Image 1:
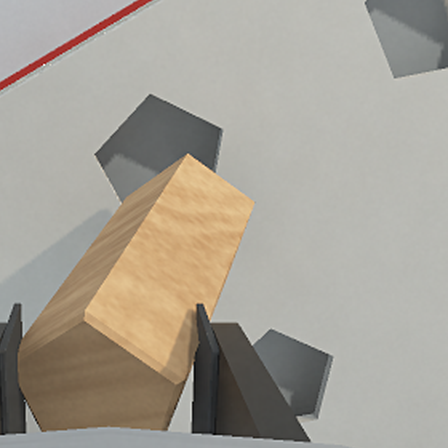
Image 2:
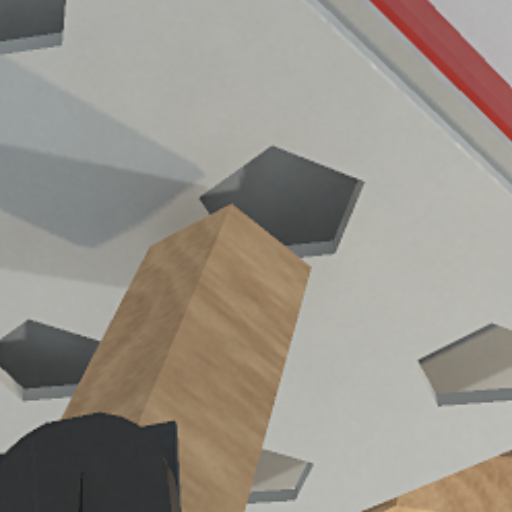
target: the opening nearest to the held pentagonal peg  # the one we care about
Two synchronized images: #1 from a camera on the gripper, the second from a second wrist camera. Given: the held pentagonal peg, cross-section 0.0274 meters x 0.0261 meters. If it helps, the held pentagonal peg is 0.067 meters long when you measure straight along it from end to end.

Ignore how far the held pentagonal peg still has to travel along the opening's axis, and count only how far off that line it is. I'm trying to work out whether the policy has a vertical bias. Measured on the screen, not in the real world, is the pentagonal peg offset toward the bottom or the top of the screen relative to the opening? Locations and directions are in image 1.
Bottom
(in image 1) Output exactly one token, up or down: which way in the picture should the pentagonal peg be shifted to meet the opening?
up
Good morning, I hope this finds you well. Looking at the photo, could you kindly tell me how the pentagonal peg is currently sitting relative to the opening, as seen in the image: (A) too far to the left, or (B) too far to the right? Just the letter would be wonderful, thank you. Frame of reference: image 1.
B
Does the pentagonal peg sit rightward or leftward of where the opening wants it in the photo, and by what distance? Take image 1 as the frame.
Rightward, 6 mm
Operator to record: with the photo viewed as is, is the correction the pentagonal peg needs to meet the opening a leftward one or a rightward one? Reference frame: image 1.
Leftward
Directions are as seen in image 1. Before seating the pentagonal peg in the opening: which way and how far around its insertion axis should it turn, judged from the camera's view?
counterclockwise 7°
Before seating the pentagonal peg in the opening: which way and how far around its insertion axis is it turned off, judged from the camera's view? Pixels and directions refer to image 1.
clockwise 7°
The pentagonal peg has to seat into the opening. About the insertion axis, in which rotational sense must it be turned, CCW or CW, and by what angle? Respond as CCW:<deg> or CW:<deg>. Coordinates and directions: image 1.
CCW:7
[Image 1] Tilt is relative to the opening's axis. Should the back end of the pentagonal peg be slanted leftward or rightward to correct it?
It should be slanted rightward.
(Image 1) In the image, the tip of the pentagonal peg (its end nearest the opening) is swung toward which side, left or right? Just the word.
right
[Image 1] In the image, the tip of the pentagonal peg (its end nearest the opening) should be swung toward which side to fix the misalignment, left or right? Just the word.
left
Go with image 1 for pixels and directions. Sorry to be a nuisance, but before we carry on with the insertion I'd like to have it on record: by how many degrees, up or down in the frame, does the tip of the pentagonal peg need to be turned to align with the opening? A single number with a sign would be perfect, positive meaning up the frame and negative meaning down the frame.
-9°
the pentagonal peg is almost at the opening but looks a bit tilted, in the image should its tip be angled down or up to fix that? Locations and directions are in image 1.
its tip should be angled down.
